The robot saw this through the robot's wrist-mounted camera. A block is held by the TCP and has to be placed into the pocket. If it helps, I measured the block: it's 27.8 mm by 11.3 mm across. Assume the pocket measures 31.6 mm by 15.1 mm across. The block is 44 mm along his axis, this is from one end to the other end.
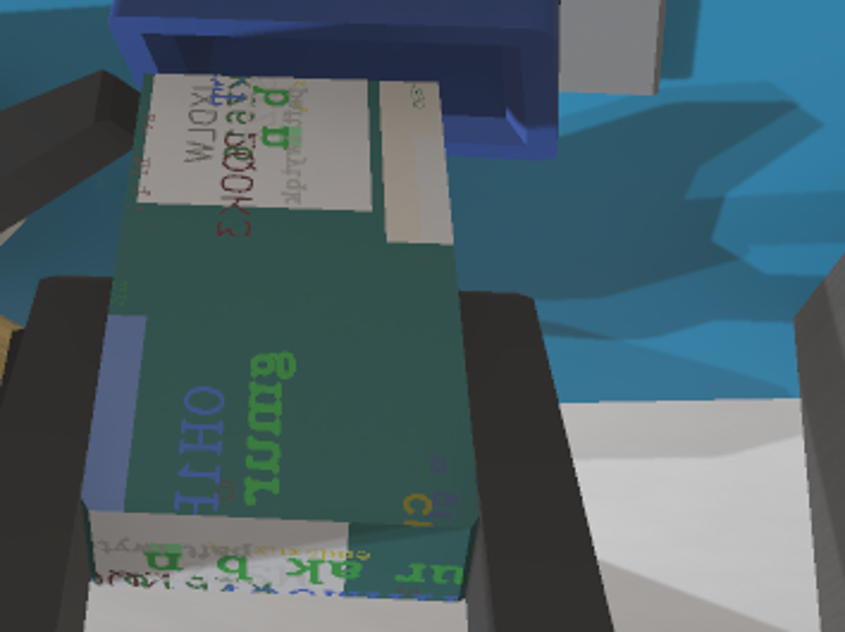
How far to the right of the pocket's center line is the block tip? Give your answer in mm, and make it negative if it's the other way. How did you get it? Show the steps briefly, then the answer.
Leading end at [289, 115], pocket at [338, 91]
Gap along the axis ≈ 3.0 mm
Pushed straight in, it lands at [293, 88]
Its miss has a component of 44.6 px to the left
Scale that way ≈ 10.23 px/mm
Offset = 44.6 / 10.23 = 4.4 mm
Answer: -4.4
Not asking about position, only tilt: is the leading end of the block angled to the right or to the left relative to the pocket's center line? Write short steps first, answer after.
Leading end at [289, 115]
30 mm back along its center line: [282, 389]
If it were straight, that would be at [242, 433]
The difference has a component of 33.9 px to the right
At about 12.26 px/mm, that's 33.9 / 12.26 = 2.8 mm
Its tail end leans asin(2.8 / 30) = 5° that way, so its leading end points to the left
Answer: Left
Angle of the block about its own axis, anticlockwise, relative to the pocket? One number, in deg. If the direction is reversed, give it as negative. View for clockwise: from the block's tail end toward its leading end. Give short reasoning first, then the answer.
Across its leading end, its midline runs from [153, 111] to [426, 120]
Matched to the pocket, that would run from [155, 126] to [426, 105]
So it's rolled about 9° clockwise
Answer: -9
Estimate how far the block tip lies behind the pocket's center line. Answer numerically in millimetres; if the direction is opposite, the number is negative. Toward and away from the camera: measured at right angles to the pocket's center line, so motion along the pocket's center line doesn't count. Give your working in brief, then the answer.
Leading end at [289, 115], pocket at [338, 91]
Gap along the axis ≈ 3.0 mm
Pushed straight in, it lands at [293, 88]
Its miss has a component of 3.8 px away from the viewer
Scale that way ≈ 4.93 px/mm
Offset = 3.8 / 4.93 = 0.8 mm
Answer: 0.8
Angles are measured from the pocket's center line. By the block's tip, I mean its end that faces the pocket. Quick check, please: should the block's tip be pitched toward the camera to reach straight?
Yes
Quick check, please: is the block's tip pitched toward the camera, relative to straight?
No
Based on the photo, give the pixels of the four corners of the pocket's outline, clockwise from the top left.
[165, 44], [498, 57], [505, 136], [198, 120]
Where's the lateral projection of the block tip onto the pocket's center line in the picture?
[334, 118]
